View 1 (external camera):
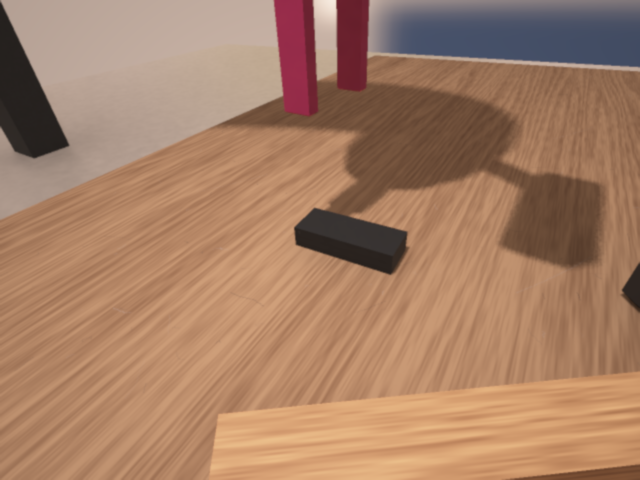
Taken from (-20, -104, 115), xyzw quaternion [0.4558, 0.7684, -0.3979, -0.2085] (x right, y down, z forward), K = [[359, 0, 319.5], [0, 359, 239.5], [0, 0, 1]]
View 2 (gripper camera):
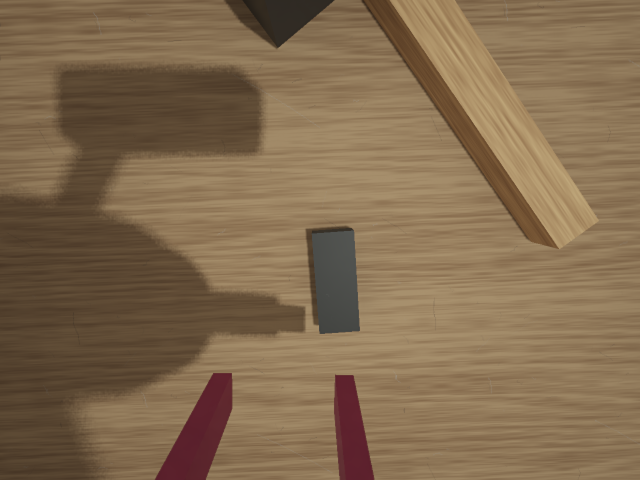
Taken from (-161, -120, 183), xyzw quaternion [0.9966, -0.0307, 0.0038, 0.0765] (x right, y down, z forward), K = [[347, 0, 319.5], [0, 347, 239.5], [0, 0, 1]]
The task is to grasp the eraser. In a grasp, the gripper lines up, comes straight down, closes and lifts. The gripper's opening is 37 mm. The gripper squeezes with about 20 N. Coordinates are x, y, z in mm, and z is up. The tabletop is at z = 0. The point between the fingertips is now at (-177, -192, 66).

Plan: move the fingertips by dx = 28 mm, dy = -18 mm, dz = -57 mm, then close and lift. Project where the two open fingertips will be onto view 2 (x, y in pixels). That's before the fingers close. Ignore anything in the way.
(313, 355) and (382, 356)

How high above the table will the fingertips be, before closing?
9 mm

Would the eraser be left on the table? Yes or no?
Yes
